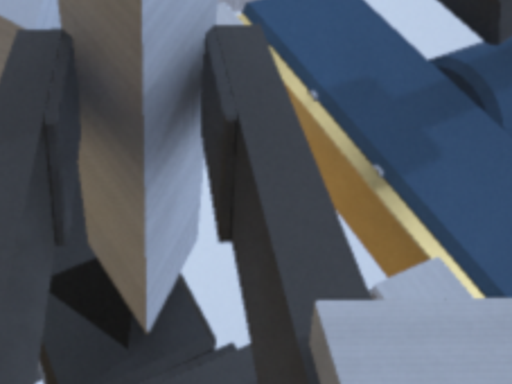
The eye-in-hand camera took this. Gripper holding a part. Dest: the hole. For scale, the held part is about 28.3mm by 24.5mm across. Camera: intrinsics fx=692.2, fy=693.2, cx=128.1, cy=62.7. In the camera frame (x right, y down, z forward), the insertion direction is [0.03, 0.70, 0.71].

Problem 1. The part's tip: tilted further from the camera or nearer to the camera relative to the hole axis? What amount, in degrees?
0°

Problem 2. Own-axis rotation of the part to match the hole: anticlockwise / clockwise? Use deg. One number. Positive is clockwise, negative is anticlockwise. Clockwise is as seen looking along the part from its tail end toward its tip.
-22

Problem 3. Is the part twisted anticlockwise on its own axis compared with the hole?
No

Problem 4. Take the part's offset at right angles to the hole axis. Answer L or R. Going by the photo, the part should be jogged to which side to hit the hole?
L
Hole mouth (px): (101, 288)
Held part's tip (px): (144, 270)
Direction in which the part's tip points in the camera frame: [0.03, 0.70, 0.71]
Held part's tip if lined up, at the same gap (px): (99, 275)
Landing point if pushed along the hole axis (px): (144, 283)
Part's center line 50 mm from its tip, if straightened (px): (141, 147)
